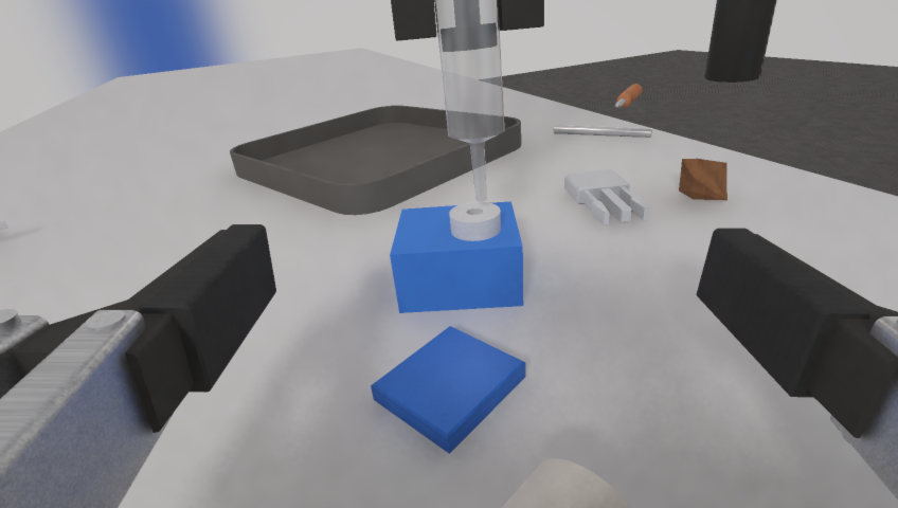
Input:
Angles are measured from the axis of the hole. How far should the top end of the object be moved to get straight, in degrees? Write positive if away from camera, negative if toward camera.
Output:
-2°
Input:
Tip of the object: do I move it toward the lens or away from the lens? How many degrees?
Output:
Away from the lens, 2°
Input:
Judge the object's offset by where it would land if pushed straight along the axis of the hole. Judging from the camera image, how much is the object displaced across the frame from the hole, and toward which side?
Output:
2.5 mm toward the right
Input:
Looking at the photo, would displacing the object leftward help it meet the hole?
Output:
Yes
